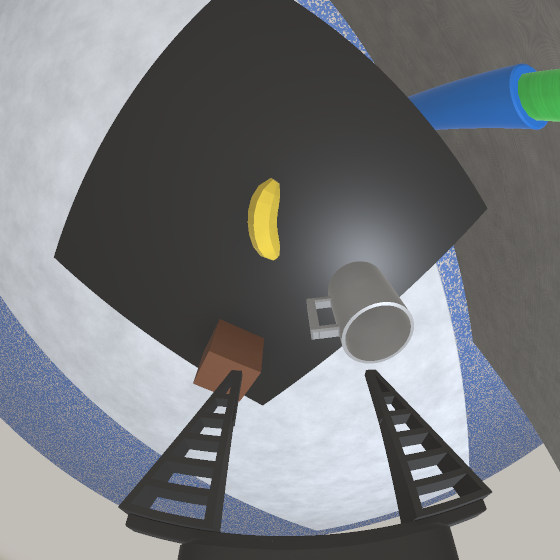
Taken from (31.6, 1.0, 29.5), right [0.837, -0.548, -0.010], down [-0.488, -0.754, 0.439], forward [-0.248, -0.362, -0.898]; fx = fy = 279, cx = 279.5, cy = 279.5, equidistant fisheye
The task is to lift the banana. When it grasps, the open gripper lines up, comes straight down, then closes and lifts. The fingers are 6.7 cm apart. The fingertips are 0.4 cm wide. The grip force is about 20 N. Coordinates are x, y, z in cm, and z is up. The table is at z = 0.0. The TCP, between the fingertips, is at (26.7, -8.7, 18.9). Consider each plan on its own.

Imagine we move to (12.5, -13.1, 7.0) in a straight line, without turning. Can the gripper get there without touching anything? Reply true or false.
true

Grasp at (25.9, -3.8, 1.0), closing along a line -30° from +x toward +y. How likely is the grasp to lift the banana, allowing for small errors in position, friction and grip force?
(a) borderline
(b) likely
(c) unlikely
b

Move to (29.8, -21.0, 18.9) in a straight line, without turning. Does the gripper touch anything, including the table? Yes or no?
No
